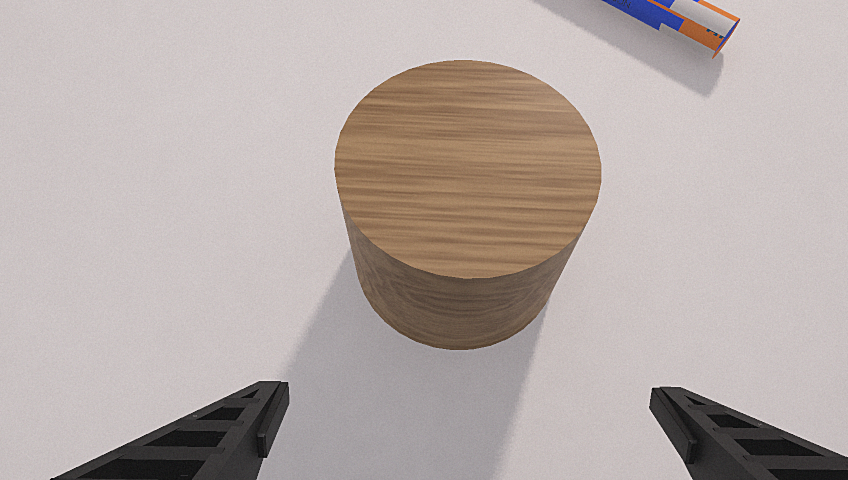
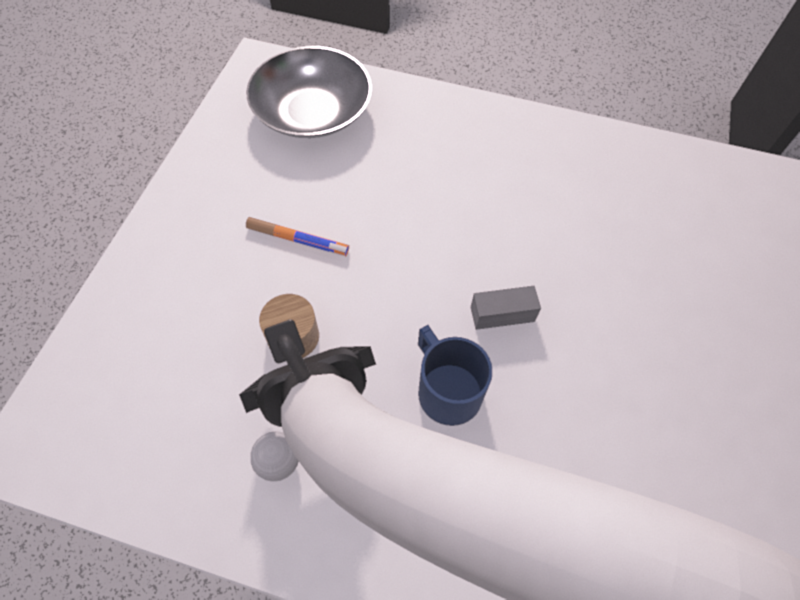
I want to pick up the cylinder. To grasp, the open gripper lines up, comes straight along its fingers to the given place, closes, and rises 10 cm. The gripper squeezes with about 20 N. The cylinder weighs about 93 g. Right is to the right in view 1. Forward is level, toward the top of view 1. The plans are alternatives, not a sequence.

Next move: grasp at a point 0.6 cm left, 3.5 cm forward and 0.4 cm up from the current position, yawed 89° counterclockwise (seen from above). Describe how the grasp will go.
A finger hits the cylinder on the way in.

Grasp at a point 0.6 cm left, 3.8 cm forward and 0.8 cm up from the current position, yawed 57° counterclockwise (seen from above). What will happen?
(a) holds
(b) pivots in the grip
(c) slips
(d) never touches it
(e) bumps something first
e

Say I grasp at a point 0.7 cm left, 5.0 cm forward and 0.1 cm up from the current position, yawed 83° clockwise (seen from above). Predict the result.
It's held firmly, and lifts cleanly.

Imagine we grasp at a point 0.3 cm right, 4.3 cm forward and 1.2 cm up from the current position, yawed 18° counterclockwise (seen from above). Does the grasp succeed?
Yes

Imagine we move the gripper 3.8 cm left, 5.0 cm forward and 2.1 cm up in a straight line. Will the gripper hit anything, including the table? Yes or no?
Yes

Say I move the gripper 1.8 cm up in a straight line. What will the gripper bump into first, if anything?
Nothing

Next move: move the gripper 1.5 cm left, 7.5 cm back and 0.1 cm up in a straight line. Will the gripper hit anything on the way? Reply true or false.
true
